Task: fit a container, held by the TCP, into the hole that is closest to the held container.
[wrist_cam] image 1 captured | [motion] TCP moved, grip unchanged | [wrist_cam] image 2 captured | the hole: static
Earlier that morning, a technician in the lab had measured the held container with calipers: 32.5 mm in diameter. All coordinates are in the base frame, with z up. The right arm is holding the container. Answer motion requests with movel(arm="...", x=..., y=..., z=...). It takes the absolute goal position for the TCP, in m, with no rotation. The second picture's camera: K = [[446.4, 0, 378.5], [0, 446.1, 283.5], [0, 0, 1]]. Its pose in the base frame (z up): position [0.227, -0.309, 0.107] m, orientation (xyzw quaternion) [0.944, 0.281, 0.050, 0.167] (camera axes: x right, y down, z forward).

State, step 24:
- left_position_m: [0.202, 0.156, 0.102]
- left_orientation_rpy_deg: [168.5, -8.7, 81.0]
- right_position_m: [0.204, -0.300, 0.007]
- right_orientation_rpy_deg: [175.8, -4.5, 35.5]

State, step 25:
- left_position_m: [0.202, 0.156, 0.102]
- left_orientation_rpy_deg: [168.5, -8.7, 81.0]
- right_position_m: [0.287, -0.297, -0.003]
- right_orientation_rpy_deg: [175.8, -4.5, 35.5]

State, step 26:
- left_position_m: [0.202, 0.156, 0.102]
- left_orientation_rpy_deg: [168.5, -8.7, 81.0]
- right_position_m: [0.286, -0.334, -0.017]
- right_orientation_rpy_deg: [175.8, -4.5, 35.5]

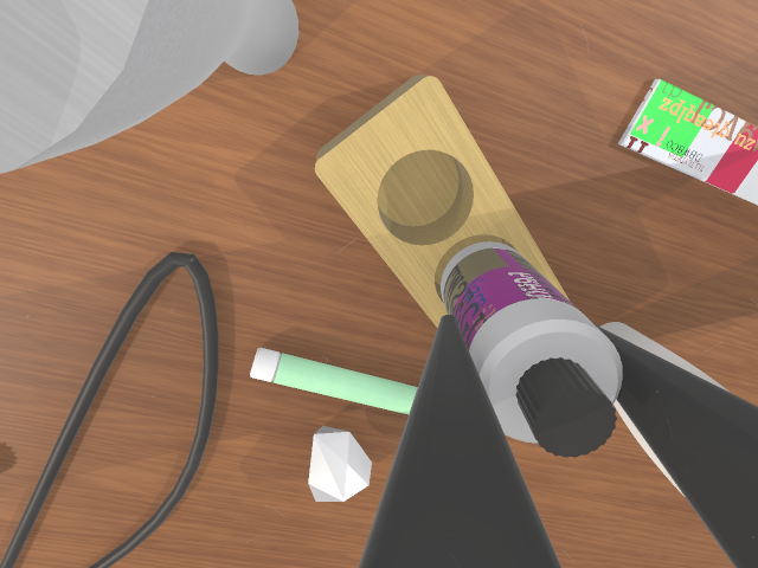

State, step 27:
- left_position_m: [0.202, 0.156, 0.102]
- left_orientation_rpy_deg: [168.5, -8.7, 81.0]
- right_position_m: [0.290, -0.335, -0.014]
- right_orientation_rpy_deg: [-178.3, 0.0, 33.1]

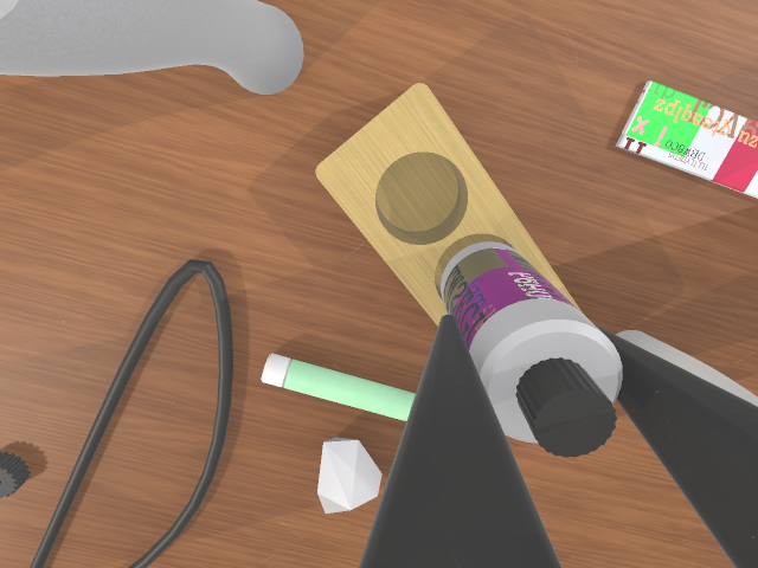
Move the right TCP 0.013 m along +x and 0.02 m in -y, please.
movel(arm="right", x=0.303, y=-0.355, z=-0.014)
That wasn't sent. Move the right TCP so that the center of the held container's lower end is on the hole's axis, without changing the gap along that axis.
movel(arm="right", x=0.290, y=-0.335, z=-0.014)
